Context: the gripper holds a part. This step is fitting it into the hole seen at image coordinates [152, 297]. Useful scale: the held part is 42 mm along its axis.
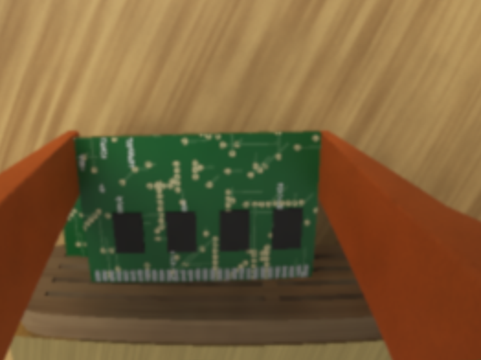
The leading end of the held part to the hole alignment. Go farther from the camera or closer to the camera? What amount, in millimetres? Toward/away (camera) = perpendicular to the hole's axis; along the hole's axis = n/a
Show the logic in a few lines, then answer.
Leading end at (201, 280), hole at (152, 297)
Gap along the axis ≈ 5.1 mm
Pushed straight in, it lands at (201, 295)
Its miss has a component of 1.2 px farther from the camera
Scale that way ≈ 2.0 px/mm
Offset = 1.2 / 2.0 = 0.6 mm
So: Closer, 0.6 mm
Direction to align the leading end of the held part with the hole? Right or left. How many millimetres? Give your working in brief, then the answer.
Leading end at (201, 280), hole at (152, 297)
Gap along the axis ≈ 5.1 mm
Pushed straight in, it lands at (201, 295)
Its miss has a component of 49.1 px right
Scale that way ≈ 3.53 px/mm
Offset = 49.1 / 3.53 = 13.9 mm
So: Left, 13.9 mm
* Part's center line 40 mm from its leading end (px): (197, 142)
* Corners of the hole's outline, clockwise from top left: (47, 290), (264, 295), (265, 301), (44, 295)
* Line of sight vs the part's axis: 57°
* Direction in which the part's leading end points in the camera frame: [0.03, 0.94, 0.33]
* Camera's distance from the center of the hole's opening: 15.0 cm
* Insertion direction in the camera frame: [0.01, 0.94, 0.34]
